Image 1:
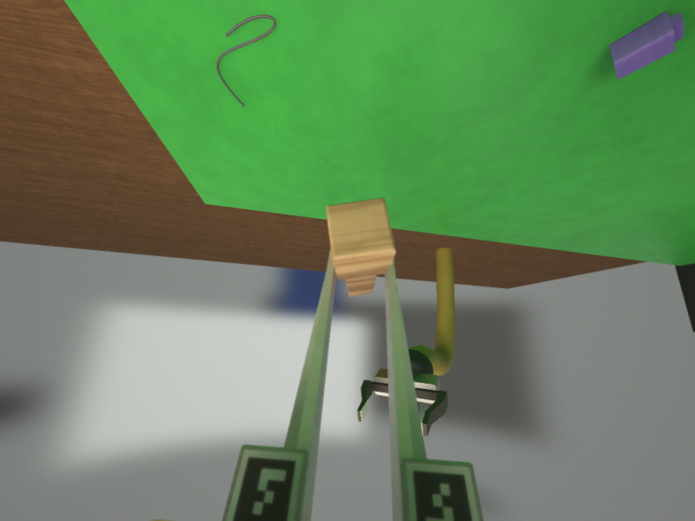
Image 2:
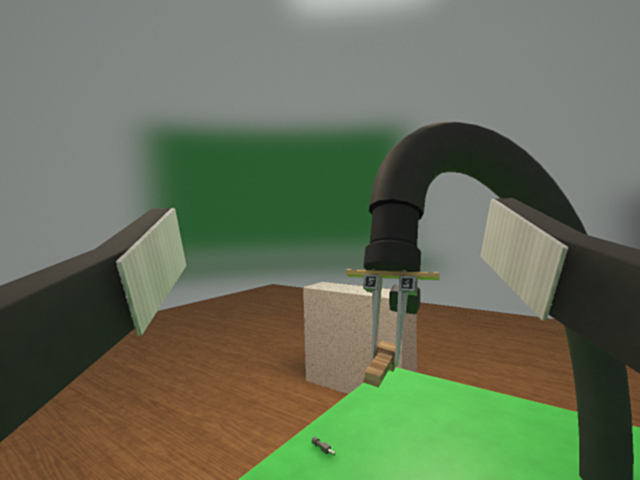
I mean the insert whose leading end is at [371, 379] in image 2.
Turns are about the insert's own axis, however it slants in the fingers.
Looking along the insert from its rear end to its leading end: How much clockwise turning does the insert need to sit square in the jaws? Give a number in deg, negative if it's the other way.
11

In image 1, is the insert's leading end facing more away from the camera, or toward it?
away

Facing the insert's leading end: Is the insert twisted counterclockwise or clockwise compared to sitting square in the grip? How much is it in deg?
clockwise, 11 deg
